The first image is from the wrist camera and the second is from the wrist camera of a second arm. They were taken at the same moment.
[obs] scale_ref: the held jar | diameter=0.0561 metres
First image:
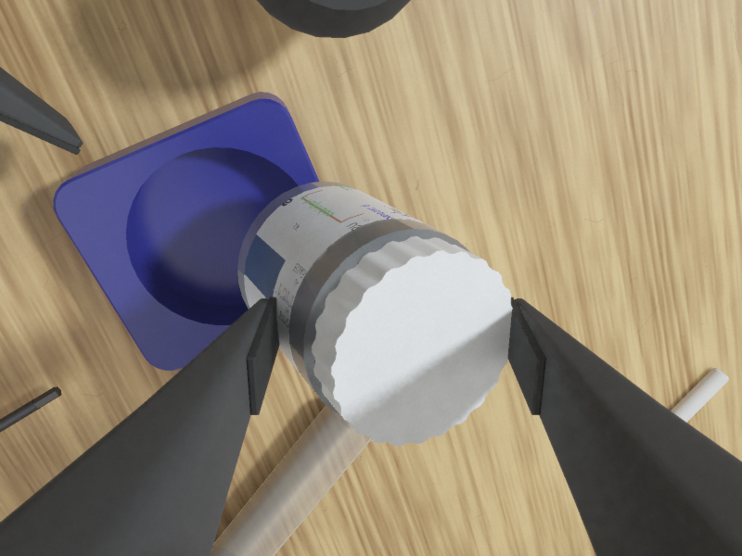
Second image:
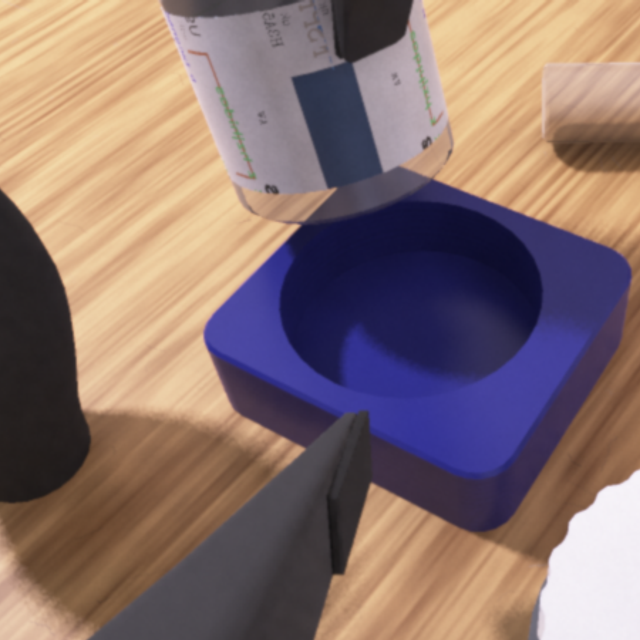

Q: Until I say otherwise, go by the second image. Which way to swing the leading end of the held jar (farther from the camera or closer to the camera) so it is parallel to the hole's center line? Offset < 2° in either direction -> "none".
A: Farther
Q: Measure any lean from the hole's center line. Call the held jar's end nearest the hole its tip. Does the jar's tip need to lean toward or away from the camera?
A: It needs to lean away from the camera.
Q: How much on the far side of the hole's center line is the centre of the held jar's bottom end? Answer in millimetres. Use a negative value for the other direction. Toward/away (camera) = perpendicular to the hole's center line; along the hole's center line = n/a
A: 29.3
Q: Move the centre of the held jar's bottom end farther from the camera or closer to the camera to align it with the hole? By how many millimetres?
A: 29.3 mm closer
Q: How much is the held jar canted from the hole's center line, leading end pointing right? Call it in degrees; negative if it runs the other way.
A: 7
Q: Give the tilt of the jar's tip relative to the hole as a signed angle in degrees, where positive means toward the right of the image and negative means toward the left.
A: +7°
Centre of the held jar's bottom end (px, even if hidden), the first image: (316, 261)
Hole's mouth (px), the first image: (223, 240)
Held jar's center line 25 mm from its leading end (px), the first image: (347, 286)
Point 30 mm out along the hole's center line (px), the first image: (220, 269)
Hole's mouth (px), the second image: (411, 291)
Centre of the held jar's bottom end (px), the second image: (347, 170)
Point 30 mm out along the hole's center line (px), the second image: (400, 201)
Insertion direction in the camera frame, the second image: [0.00, 0.59, 0.81]
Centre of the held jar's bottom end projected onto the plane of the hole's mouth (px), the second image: (355, 216)
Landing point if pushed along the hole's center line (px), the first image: (312, 246)
